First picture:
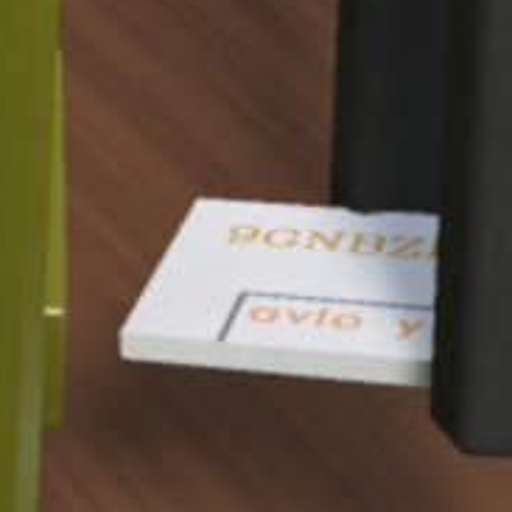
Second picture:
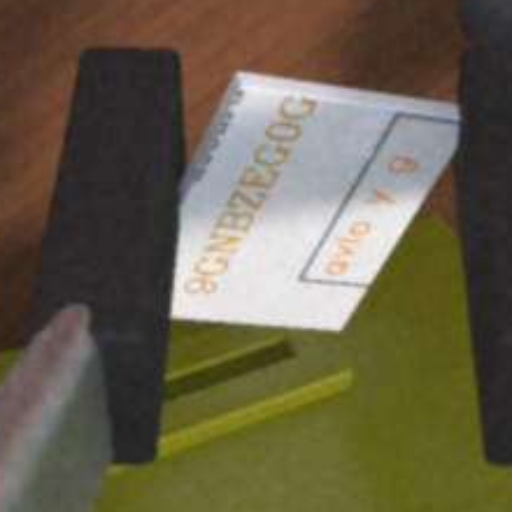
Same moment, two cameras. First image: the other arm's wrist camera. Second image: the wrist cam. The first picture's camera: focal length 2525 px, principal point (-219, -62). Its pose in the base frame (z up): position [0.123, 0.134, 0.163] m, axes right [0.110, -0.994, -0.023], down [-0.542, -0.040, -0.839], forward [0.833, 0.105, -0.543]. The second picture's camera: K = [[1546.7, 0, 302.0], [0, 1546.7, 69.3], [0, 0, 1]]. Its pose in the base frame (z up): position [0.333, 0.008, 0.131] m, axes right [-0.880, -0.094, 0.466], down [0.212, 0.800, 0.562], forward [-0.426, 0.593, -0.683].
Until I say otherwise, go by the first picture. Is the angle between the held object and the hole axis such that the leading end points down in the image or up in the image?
Up

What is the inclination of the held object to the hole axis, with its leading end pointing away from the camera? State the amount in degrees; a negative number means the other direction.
18

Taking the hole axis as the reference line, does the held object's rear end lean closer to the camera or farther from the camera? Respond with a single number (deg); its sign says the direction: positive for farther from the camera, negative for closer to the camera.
-18

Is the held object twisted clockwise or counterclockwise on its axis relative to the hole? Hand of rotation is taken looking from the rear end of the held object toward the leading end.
Clockwise

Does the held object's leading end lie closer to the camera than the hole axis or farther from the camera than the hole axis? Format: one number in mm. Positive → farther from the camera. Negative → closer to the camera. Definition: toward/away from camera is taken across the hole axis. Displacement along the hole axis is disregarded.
-4.0

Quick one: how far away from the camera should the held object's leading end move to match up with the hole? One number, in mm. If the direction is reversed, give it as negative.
4.0

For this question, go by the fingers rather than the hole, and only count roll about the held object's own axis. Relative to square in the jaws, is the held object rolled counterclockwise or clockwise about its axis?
Counterclockwise
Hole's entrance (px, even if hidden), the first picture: (61, 227)
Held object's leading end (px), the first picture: (159, 274)
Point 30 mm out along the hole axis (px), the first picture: (441, 240)
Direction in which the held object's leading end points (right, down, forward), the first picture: [-0.92, -0.03, 0.39]
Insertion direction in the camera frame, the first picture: [-1.00, -0.02, 0.08]
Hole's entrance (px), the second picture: (186, 381)
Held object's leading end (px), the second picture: (234, 315)
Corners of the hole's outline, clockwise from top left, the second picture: (72, 410), (283, 337), (294, 353), (81, 428)
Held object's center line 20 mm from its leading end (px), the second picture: (308, 184)
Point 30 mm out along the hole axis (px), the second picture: (193, 165)
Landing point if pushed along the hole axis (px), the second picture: (231, 365)
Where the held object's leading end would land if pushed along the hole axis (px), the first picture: (61, 270)

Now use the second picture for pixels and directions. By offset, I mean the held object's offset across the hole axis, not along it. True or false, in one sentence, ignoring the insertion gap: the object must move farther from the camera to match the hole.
False, it must not move farther from the camera.
